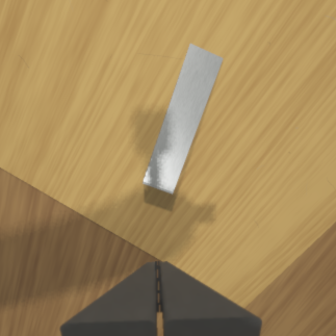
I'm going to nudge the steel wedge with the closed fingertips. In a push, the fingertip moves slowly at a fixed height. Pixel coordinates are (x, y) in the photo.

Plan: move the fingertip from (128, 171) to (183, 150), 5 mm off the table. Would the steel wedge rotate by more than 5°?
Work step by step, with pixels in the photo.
In the photo, it goes mostly right.
The center of mass is at (173, 141).
The push's line passes below the center of mass.
Pushing right, below the center of mass, turns it counterclockwise.
Answer: Yes
